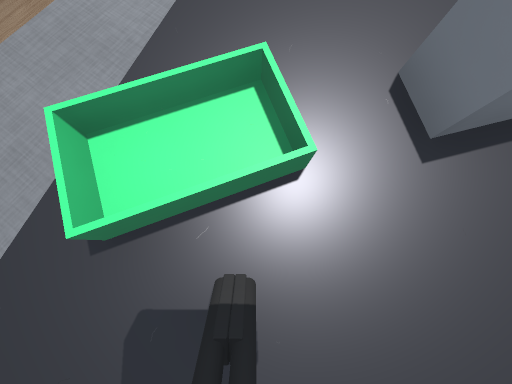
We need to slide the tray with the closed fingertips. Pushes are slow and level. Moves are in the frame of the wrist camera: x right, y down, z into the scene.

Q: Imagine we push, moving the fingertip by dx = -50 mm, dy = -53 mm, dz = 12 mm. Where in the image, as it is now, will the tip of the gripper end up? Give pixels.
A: [156, 191]

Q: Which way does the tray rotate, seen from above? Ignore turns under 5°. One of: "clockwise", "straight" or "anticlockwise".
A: clockwise
